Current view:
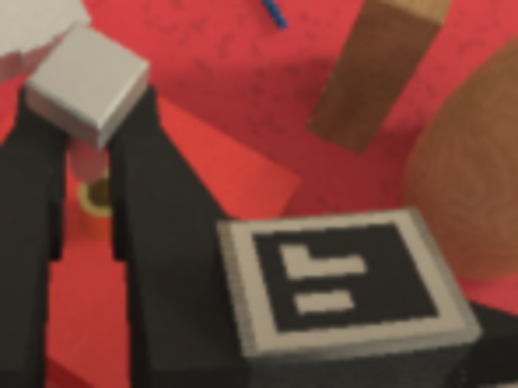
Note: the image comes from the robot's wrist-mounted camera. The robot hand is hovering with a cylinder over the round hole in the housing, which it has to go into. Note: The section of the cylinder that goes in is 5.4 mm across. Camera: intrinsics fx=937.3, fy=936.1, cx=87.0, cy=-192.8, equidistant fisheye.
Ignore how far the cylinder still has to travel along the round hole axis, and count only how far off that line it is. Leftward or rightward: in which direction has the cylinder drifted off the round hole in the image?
Leftward

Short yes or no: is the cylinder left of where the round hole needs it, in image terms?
Yes

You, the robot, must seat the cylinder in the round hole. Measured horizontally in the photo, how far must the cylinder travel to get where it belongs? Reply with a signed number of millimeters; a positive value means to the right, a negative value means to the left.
+2.7 mm

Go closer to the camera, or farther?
Farther.

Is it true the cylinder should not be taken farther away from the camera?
No

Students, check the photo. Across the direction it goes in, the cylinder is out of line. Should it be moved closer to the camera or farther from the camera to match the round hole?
Farther
